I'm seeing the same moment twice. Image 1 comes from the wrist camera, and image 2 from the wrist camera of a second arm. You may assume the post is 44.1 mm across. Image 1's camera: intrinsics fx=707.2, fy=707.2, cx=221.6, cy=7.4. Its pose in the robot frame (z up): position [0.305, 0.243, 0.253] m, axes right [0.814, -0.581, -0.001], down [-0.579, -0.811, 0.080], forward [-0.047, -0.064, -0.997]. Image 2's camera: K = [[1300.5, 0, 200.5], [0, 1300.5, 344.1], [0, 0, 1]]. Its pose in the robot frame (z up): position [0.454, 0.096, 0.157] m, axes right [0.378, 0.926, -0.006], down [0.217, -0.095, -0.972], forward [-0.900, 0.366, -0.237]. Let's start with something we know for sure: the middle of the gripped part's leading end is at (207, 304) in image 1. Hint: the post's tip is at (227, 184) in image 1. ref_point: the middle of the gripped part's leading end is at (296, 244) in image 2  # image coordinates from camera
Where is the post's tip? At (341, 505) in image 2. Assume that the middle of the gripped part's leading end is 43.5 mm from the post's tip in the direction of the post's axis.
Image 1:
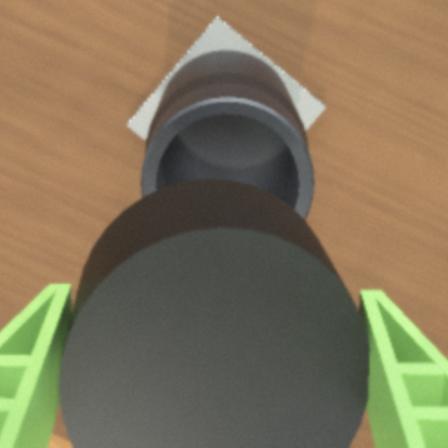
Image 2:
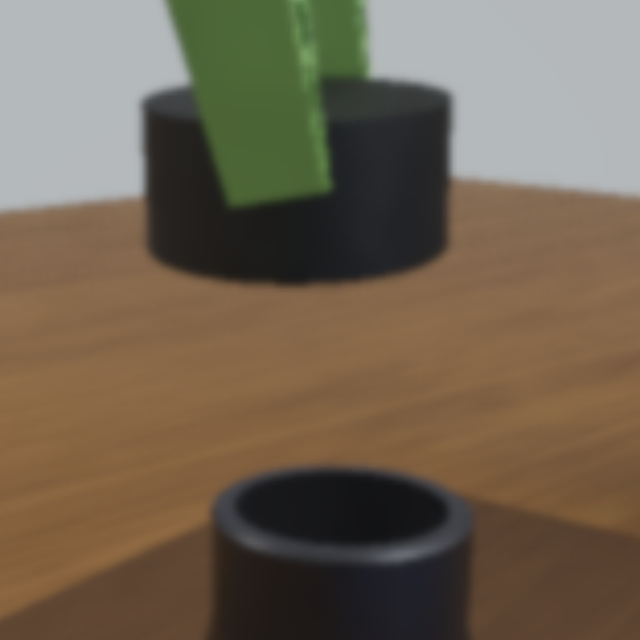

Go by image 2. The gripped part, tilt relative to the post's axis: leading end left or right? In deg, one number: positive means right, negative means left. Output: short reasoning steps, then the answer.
Leading end at (296, 244)
10 mm back along its center line: (295, 184)
If it were straight, that would be at (296, 183)
The difference has a component of 0.9 px left
At about 6.16 px/mm, that's 0.9 / 6.16 = 0.1 mm
Its rear end leans asin(0.1 / 10) = 1° that way, so its leading end points right
So: 1
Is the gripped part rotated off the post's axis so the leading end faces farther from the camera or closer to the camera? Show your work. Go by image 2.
If it were straight, the gripped part would be seen about 81° from end-on
It's seen about 75° from end-on
Its rear end leans 81 - 75 = 6° closer to the camera, so its leading end points farther from the camera
So: farther
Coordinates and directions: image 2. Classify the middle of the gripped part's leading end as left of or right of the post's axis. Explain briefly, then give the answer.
Leading end at (296, 244), post at (341, 505)
Gap along the axis ≈ 43.5 mm
Pushed straight on, it lands at (293, 493)
Its miss has a component of 48.1 px left
Scale that way ≈ 5.89 px/mm
Offset = 48.1 / 5.89 = 8.2 mm
So: left
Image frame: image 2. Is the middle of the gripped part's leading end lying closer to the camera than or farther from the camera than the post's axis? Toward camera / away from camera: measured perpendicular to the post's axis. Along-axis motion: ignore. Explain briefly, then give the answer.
Image 2: leading end at (296, 244), post at (341, 505)
Image 1: leading end at (207, 304), post at (227, 184)
Let g be the gap along the axis, d the offset away from image 2's camera, and s the offset to the right in image 2
s ≈ -8.2 mm
In image 2 it looks 42.5 mm out along the axis: 0.94 g + 0.35 d + 0.01 s = 42.5
In image 1 it looks -4.4 mm across the axis (right is positive): -0.99 d - 0.12 s = -4.4
Solving: g = 43.3 mm, d = 5.4 mm
So: farther
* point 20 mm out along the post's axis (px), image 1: (228, 213)
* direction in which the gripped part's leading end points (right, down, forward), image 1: [-0.10, -0.08, 0.99]
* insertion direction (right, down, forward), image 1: [0.00, -0.08, 1.00]
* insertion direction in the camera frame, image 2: [0.01, 0.97, 0.24]
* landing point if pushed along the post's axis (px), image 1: (210, 218)
